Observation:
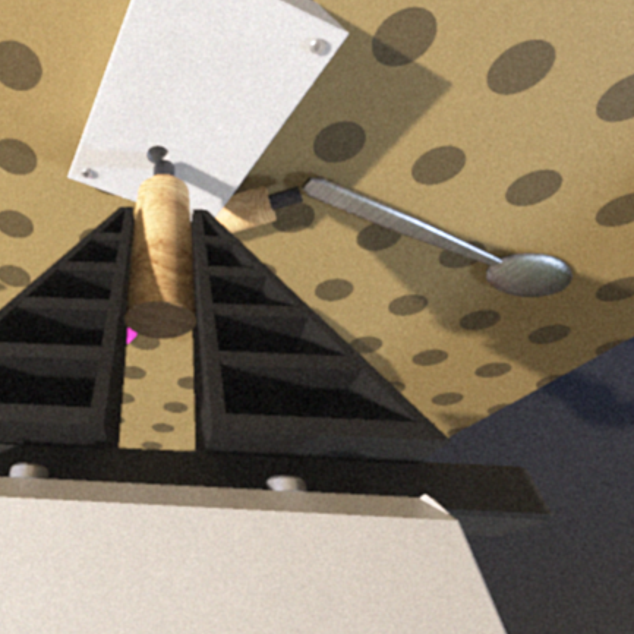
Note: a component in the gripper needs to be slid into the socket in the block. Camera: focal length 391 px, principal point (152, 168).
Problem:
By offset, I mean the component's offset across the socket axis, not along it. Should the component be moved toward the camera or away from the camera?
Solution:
toward the camera
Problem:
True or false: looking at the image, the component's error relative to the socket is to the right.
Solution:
True
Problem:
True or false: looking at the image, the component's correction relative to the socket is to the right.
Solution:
False
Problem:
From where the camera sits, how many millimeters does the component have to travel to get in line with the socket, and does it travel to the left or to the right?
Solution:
2.3 mm, to the left
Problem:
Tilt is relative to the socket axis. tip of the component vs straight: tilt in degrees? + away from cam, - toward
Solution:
-2°
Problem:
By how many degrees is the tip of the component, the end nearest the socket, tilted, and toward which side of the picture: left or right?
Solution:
2° to the left
